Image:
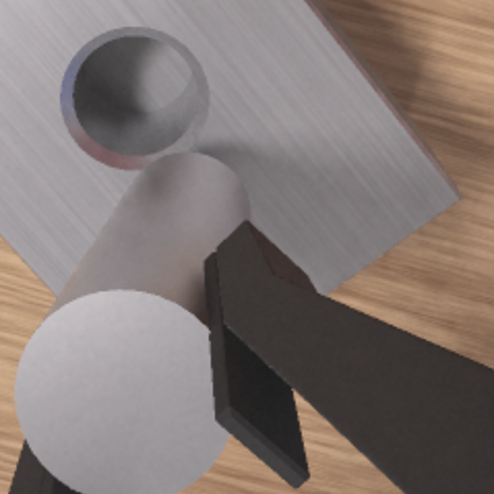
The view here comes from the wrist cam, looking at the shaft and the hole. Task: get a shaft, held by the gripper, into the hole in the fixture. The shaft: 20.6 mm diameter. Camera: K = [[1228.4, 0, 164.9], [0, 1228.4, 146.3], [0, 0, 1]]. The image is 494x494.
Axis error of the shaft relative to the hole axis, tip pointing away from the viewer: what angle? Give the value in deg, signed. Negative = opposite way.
9
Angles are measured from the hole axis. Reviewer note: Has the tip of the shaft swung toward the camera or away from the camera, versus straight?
The tip has swung 9° away from the camera.
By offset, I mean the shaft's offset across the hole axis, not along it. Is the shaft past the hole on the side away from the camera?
Yes
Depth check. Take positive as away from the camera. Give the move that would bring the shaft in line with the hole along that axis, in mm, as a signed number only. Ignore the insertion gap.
-14.0
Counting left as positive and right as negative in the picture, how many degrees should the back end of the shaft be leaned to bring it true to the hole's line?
-5°
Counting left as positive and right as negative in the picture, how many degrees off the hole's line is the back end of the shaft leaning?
5°
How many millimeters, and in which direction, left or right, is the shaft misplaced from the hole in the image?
8.8 mm, right
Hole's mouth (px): (134, 100)
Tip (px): (186, 216)
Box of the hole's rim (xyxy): [72, 38, 197, 159]
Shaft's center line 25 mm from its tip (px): (174, 252)
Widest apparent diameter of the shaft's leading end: 129 px
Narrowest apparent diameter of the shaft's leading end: 125 px
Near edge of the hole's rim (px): (135, 38)
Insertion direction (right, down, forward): [0.00, -0.31, 0.95]
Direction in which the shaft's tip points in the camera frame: [0.09, -0.15, 0.99]
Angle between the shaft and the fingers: 11°
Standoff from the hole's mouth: 17.8 mm
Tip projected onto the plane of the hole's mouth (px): (185, 179)
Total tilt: 11°
